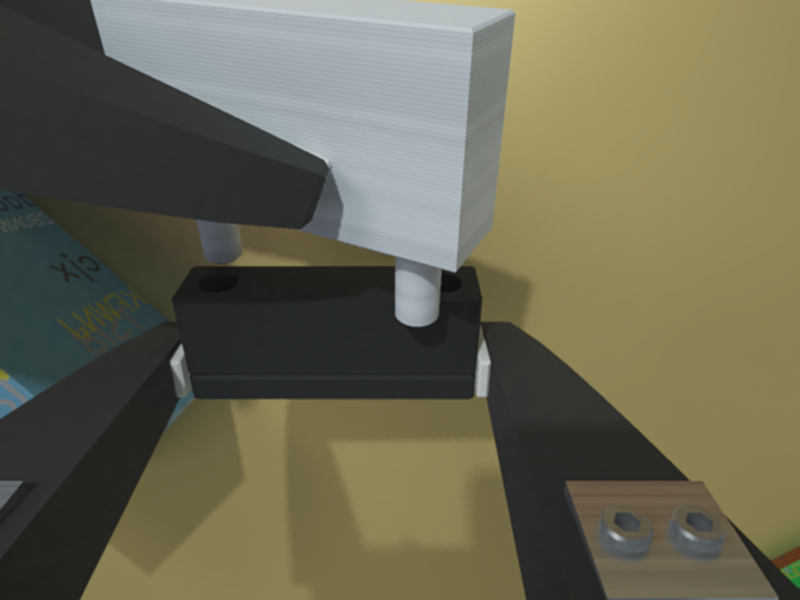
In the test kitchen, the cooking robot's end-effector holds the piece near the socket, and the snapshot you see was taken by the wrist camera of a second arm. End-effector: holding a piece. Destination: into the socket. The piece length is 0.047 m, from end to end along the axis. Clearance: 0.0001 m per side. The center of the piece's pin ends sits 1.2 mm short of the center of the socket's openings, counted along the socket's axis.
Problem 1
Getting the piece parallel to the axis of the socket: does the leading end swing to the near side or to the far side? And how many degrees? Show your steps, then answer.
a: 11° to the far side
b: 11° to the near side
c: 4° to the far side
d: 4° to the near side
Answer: If it were straight, the piece would be seen about 61° from end-on
It's seen about 57° from end-on
Its tail end leans 61 - 57 = 4° to the near side, so its leading end points to the far side
Final answer: d
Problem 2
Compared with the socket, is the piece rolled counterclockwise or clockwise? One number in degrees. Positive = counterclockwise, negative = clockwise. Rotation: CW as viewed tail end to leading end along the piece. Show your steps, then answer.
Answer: Across its leading end, its midline runs from (210, 251) to (435, 321)
Matched to the socket, that would run from (179, 283) to (447, 284)
So it's rolled about 27° clockwise
Final answer: -27
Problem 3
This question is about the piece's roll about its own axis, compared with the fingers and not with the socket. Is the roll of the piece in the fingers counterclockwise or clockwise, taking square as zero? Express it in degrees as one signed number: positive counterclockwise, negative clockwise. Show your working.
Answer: Across its leading end, its midline runs from (210, 251) to (435, 321)
Square in the fingers, that would run from (179, 283) to (447, 284)
So it's rolled about 27° clockwise
Final answer: -27
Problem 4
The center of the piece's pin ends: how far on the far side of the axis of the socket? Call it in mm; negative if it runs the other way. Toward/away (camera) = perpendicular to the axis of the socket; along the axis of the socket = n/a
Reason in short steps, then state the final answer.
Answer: Leading end at (313, 283), socket at (330, 282)
Gap along the axis ≈ 1.2 mm
Pushed straight in, it lands at (313, 289)
Its miss has a component of 5.4 px to the near side
Scale that way ≈ 2.61 px/mm
Offset = 5.4 / 2.61 = 2.1 mm
Final answer: -2.1
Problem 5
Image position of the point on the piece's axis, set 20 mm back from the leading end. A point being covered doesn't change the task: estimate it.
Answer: (303, 181)
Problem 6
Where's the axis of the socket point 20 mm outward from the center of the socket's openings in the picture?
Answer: (323, 180)
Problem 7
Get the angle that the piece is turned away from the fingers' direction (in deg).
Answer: 69
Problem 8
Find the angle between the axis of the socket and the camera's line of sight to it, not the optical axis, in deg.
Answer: 61
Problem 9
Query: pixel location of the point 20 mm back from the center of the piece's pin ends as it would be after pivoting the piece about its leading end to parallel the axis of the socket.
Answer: (304, 178)
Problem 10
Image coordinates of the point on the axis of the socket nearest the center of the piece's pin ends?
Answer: (329, 277)
